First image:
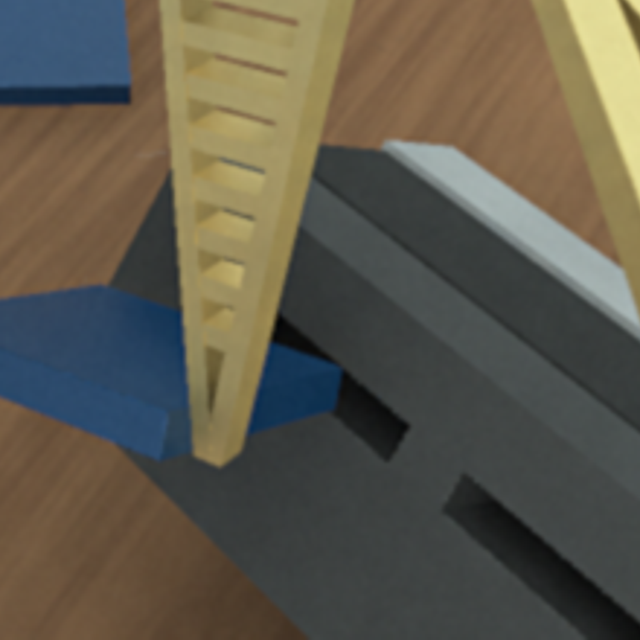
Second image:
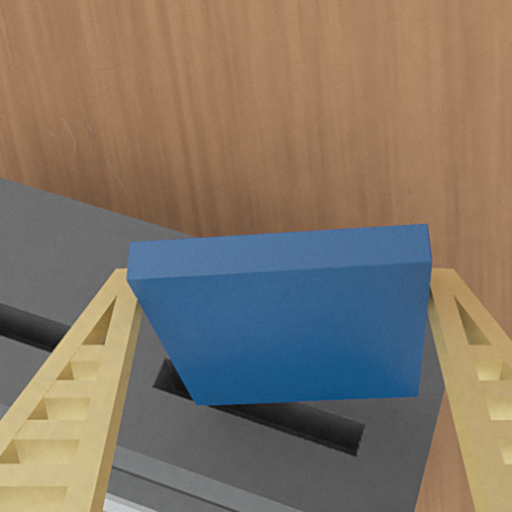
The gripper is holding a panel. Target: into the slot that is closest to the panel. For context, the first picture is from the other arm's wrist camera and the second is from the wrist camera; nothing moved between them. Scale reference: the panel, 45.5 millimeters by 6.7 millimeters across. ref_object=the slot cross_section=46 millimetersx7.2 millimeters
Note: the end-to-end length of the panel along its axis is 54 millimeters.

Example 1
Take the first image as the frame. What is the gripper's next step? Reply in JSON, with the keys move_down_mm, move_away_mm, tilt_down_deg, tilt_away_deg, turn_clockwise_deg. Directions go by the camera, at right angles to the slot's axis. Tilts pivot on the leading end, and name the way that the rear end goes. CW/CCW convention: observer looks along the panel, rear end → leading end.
{"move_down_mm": 2.0, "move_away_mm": -9.9, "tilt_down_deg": -5, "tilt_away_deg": 6, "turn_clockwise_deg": 19}
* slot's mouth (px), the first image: (293, 353)
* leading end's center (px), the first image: (213, 344)
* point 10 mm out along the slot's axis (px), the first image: (258, 354)
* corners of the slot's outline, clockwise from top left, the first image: (206, 251), (409, 425), (387, 463), (187, 287)
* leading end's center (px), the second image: (305, 386)
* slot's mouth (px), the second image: (257, 405)
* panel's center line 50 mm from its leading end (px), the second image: (278, 264)
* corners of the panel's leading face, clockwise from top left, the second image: (198, 375), (415, 366), (418, 397), (196, 406)
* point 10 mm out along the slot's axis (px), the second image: (257, 389)
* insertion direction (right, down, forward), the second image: [0.00, 0.49, 0.87]
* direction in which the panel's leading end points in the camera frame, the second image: [0.12, 0.53, 0.84]
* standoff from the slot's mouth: 8 mm
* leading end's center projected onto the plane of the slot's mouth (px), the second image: (304, 398)
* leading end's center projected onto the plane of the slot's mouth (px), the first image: (241, 342)
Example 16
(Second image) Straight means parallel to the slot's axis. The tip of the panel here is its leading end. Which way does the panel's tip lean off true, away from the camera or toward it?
Toward
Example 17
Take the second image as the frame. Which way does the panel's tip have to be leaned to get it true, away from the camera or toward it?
Away
